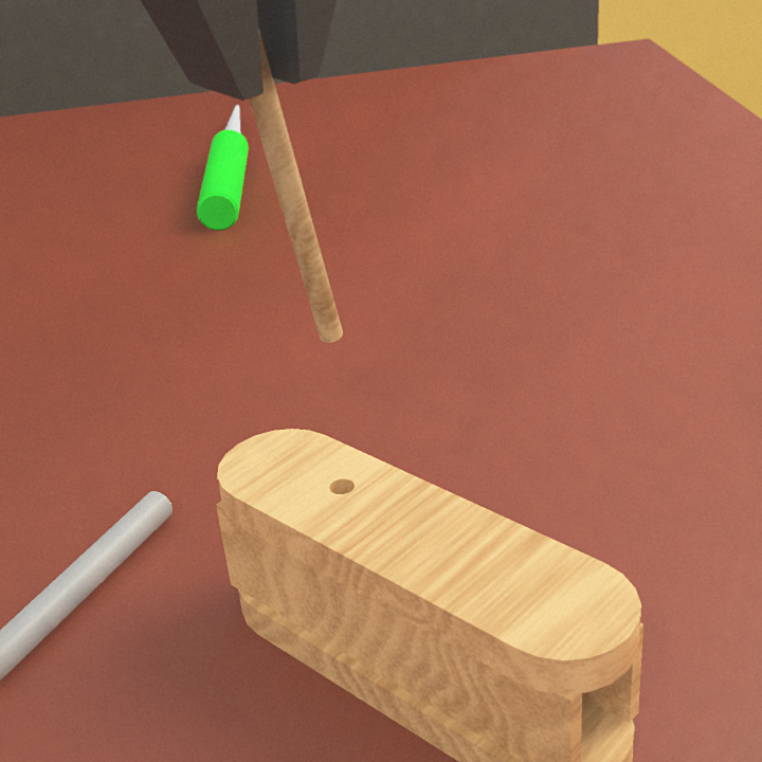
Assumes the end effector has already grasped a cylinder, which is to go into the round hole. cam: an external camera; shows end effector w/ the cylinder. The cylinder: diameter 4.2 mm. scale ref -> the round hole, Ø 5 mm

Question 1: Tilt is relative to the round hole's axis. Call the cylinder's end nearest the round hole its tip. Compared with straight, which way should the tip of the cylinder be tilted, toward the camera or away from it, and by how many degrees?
Toward the camera, 14°
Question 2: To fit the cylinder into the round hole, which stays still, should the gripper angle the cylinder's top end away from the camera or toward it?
Angle the top end 14 degrees away from the camera.
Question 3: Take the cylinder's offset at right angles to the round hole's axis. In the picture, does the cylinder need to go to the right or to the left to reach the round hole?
It needs to go to the left.
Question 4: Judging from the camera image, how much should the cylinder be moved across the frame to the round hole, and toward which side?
1 mm toward the left
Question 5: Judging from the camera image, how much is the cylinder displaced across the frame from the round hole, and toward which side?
1 mm toward the right
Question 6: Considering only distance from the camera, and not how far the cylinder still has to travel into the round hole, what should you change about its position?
Move it closer to the camera
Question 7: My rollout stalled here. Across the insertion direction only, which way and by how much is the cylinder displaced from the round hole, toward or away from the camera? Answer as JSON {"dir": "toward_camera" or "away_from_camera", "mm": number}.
{"dir": "away_from_camera", "mm": 1}
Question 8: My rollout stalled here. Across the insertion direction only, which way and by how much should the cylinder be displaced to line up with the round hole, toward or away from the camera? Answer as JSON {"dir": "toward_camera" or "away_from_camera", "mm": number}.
{"dir": "toward_camera", "mm": 1}
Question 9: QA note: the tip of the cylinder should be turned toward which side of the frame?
Left
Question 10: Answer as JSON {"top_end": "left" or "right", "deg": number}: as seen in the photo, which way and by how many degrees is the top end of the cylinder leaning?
{"top_end": "left", "deg": 7}
